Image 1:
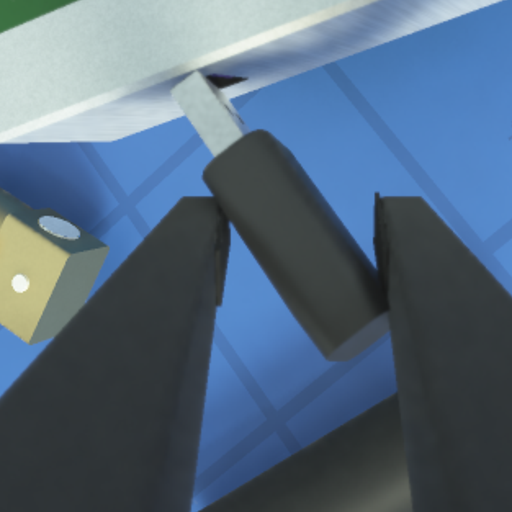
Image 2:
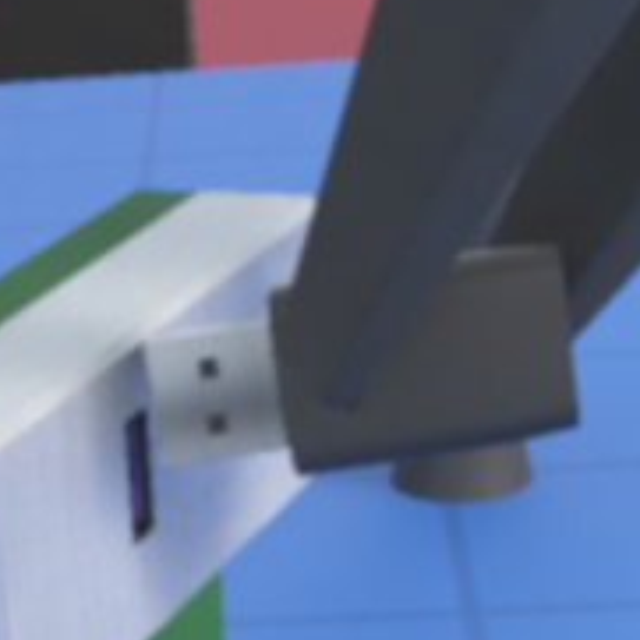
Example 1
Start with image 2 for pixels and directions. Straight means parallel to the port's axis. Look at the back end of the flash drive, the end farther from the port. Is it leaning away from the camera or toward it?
Away

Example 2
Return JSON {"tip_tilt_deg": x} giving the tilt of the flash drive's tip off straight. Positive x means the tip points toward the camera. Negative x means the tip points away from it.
{"tip_tilt_deg": 19}

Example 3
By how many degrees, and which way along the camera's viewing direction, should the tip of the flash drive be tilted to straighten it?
19° away from the camera

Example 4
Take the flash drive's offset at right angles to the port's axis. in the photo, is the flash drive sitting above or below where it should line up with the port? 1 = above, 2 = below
1

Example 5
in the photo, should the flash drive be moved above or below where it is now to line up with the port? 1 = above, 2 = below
2

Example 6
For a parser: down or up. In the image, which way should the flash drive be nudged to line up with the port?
down

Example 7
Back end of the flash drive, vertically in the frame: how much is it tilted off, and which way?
14°, up

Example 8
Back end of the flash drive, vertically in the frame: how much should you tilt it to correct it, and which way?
14°, down

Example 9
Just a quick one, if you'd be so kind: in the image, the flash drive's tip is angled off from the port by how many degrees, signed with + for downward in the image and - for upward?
+14°

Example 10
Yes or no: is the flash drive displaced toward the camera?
Yes

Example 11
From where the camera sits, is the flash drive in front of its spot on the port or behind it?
in front
